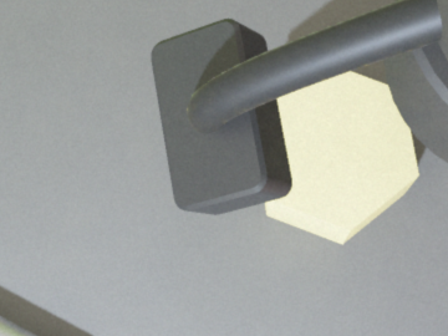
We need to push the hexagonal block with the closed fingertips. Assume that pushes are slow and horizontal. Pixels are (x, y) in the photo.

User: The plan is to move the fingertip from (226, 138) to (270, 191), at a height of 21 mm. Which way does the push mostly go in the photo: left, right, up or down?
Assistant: down

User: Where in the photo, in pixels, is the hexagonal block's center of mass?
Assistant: (332, 155)

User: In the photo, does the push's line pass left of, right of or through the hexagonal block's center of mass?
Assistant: Left of it

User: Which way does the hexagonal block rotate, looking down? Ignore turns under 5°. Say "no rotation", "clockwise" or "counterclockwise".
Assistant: counterclockwise
